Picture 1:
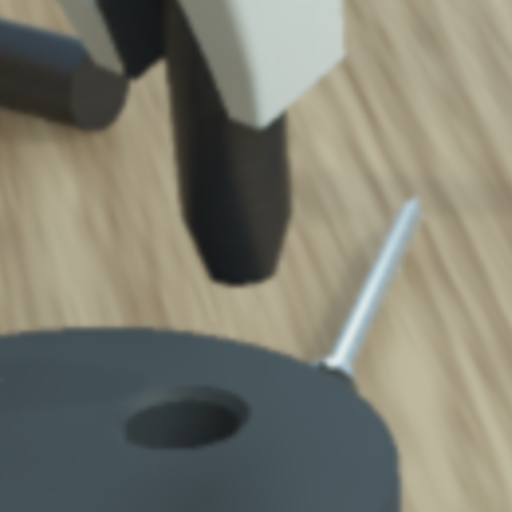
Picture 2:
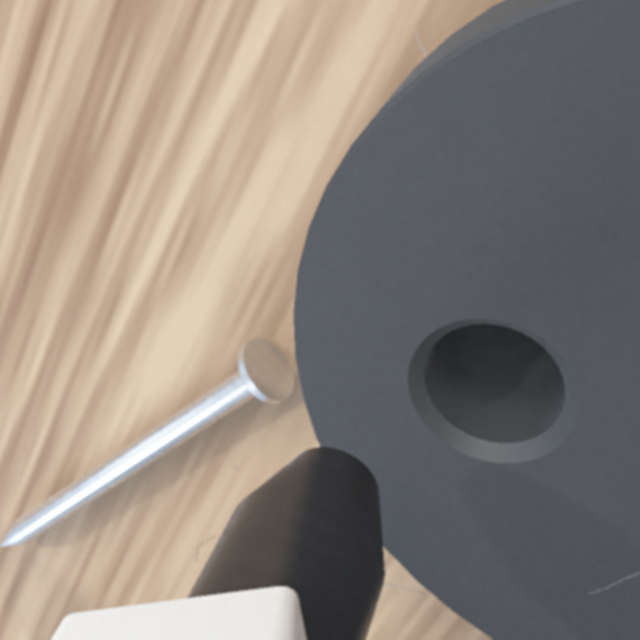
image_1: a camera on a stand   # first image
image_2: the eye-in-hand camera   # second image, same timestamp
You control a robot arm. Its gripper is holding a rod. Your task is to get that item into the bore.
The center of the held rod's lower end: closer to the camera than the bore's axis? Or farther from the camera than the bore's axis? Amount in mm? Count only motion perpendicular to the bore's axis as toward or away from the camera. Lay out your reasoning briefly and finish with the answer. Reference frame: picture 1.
Picture 1: tip at (242, 272), bore at (180, 416)
Picture 2: tip at (334, 484), bore at (490, 392)
Let g be the gap along the axis, d the offset away from picture 1's camera, and s the offset to the right in picture 1
s ≈ 8.9 mm
In picture 1 it looks 17.0 mm out along the axis: 0.89 g + 0.46 d - 0.01 s = 17.0
In picture 2 it looks 12.3 mm out along the axis: 0.59 g + 0.74 d - 0.31 s = 12.3
Solving: g = 14.8 mm, d = 8.6 mm
Answer: Farther, 8.6 mm
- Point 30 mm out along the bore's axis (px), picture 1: (162, 191)
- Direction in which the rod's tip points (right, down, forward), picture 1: [0.04, 0.87, 0.49]
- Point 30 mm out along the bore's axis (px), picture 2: (427, 629)
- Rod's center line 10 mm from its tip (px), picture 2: (299, 567)
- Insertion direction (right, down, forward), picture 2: [0.33, -0.36, 0.87]
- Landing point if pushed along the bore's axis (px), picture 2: (376, 390)
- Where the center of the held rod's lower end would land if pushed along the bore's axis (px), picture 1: (250, 381)
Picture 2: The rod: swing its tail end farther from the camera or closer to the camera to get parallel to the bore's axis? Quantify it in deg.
Closer, 2°
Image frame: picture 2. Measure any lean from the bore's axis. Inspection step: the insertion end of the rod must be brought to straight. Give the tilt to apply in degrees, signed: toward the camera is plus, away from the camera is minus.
-2°
